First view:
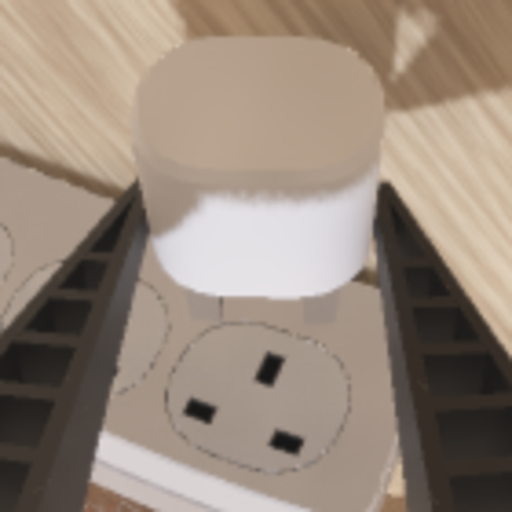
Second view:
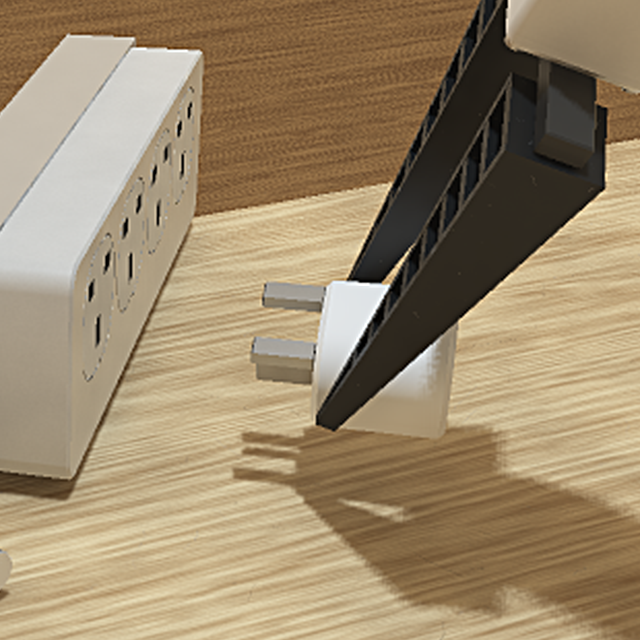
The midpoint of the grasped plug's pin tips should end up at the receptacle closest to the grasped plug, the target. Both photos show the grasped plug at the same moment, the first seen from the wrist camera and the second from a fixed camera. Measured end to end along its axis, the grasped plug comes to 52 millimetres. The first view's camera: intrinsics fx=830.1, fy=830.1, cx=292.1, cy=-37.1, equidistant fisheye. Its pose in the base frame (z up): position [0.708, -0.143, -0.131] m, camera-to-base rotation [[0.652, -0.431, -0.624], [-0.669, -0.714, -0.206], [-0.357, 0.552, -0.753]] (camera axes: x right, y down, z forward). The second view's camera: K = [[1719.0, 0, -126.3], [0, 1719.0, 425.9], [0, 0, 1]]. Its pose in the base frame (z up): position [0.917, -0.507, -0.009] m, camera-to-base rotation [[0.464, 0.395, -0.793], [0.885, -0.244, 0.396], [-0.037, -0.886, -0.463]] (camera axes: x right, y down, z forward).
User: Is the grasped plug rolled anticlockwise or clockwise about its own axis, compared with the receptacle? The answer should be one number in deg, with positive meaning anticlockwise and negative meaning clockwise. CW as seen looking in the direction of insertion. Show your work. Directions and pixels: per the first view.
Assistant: Across its tip, its midline runs from (195, 273) to (334, 275)
Matched to the receptacle, that would run from (201, 253) to (330, 295)
So it's rolled about 20° anticlockwise
Answer: 20
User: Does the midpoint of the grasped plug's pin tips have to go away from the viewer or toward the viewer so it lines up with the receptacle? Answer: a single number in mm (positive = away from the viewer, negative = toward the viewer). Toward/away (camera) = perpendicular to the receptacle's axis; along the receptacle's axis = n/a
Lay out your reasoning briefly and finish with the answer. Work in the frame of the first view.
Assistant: The first view: tip at (264, 274), receptacle at (258, 394)
The second view: tip at (257, 345), receptacle at (98, 306)
Let g be the gap along the axis, d the offset away from the first view's camera, and s the offset to the right in the first view
s ≈ 2.9 mm
In the first view it looks 24.5 mm out along the axis: 0.41 g + 0.91 d - 0.02 s = 24.5
In the second view it looks 44.7 mm out along the axis: 0.98 g + 0.13 d - 0.12 s = 44.7
Solving: g = 45.1 mm, d = 6.7 mm
Answer: -6.7
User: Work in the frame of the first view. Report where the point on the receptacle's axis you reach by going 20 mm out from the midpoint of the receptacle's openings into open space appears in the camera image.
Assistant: (255, 358)
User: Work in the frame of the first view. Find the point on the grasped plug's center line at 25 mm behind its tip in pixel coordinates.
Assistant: (261, 201)
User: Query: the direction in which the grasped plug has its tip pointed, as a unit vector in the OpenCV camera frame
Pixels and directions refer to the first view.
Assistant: [0.00, 0.81, 0.59]
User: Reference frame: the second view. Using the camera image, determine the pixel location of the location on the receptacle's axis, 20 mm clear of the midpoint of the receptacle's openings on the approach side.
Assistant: (169, 313)
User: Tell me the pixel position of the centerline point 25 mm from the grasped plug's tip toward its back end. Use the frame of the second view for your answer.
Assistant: (349, 355)
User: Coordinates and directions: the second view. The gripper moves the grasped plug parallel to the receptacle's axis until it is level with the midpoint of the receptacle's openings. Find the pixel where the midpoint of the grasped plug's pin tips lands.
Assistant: (98, 330)
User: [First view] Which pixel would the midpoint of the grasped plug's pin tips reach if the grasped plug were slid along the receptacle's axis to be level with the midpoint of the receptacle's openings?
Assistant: (268, 368)
